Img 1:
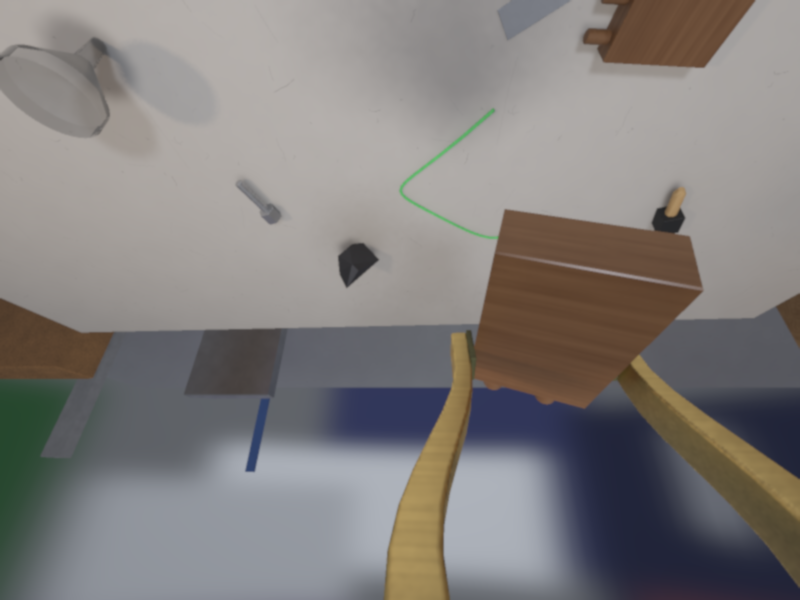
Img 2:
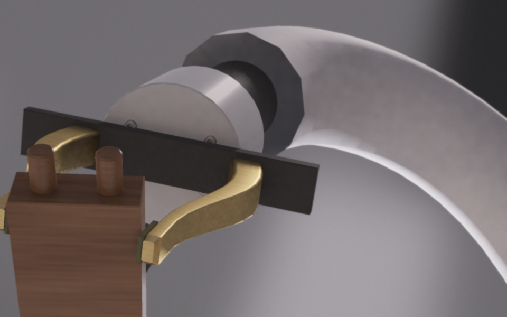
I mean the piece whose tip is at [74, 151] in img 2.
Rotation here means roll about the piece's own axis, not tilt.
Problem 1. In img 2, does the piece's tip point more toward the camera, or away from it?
Toward

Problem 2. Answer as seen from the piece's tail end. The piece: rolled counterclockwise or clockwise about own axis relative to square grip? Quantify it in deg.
Clockwise, 16 degrees
